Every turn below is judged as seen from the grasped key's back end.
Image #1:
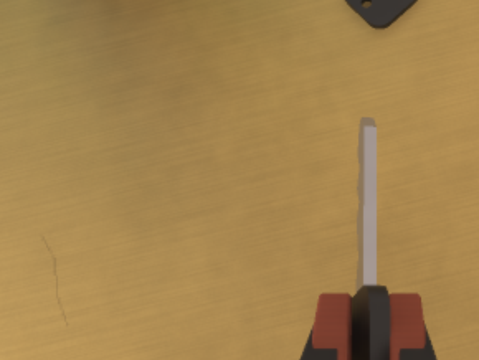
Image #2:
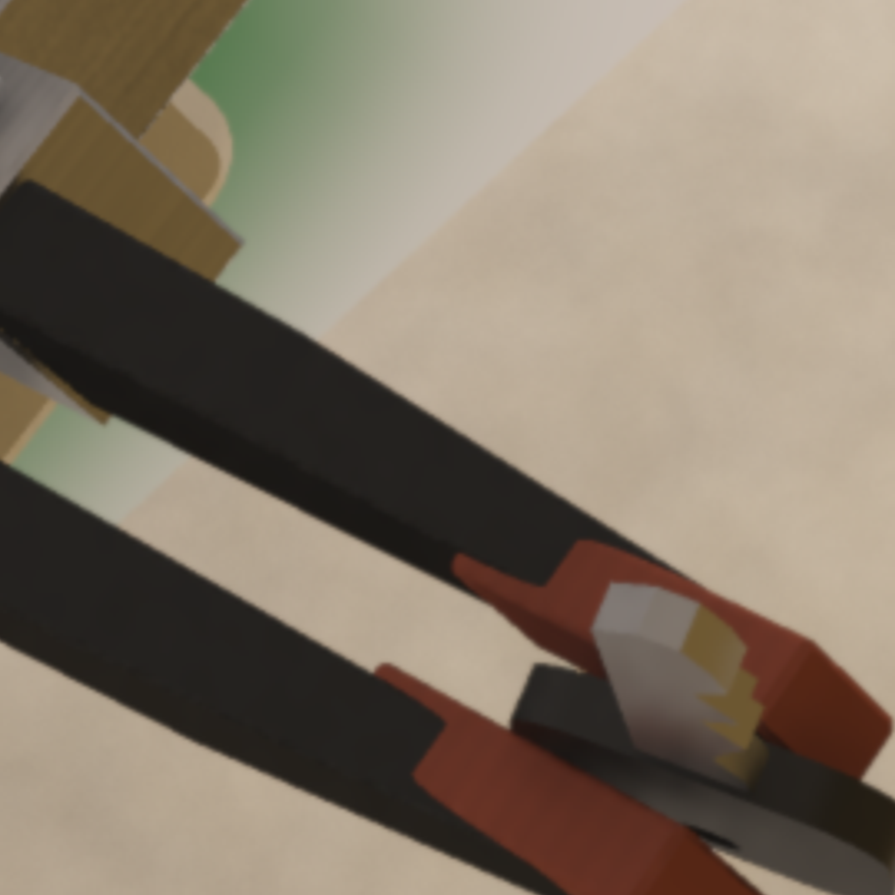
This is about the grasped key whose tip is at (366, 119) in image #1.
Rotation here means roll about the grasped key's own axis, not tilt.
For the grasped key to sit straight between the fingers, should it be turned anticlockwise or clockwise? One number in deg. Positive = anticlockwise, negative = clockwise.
+12
